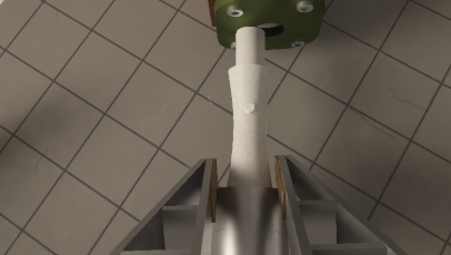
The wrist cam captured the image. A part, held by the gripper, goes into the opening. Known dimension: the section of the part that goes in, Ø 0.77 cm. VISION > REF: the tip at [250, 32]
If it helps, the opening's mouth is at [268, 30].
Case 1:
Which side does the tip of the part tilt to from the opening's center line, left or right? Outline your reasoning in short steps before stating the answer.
Tip at [250, 32]
50 mm back along its center line: [249, 222]
If it were straight, that would be at [262, 222]
The difference has a component of 12.9 px left
At about 4.16 px/mm, that's 12.9 / 4.16 = 3.1 mm
Its back end leans asin(3.1 / 50) = 4° that way, so its tip points right
=> right
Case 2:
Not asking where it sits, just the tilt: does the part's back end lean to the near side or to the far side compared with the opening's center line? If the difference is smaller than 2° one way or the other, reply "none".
none
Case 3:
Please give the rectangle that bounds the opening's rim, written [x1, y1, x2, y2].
[252, 23, 284, 36]
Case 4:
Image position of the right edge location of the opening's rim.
[284, 29]
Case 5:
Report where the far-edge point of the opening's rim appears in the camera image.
[268, 36]
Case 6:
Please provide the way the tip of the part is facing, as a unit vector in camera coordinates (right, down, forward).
[0.03, -0.94, 0.34]
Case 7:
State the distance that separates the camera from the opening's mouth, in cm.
15.3 cm
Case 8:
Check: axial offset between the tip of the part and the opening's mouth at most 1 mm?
yes
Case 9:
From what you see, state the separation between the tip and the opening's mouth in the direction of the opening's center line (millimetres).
0.3 mm
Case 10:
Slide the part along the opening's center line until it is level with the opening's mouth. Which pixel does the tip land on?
[250, 31]
